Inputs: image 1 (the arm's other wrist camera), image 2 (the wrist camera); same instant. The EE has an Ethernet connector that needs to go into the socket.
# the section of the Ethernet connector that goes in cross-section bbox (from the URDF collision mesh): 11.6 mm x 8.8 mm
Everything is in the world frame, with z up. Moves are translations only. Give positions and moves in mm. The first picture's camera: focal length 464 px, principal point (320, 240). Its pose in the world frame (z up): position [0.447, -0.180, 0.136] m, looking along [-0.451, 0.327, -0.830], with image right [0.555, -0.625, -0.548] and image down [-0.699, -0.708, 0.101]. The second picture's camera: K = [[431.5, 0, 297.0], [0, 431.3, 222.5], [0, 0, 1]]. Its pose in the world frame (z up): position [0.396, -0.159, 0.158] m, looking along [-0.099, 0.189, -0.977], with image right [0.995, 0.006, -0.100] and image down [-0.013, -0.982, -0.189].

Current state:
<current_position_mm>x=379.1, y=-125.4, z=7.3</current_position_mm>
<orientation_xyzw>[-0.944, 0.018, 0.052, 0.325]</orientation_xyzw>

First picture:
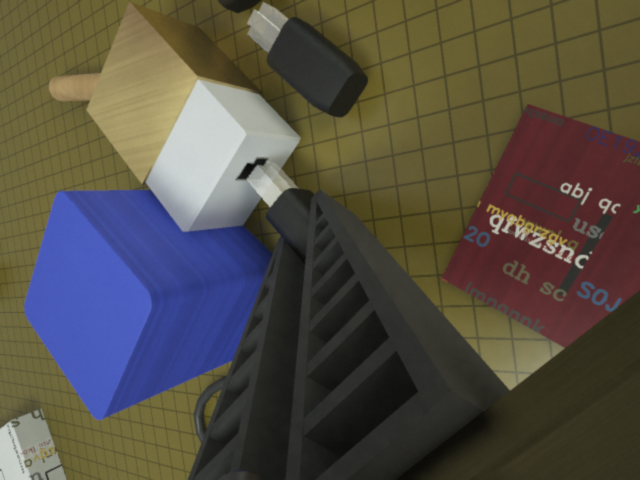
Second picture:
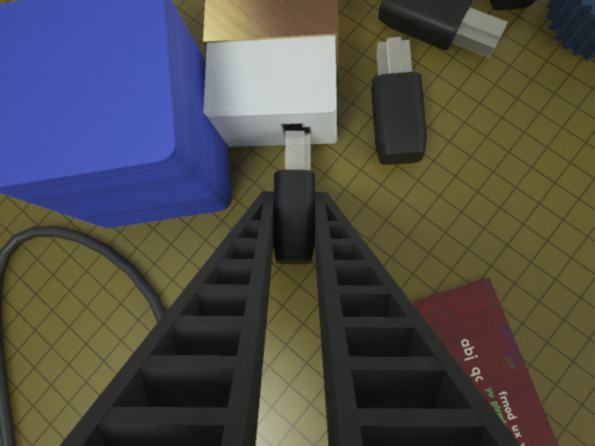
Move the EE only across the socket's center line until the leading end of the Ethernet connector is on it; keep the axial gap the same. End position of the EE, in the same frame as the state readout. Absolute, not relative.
x=379.1, y=-125.4, z=10.5

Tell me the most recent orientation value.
[-0.944, 0.018, 0.052, 0.325]
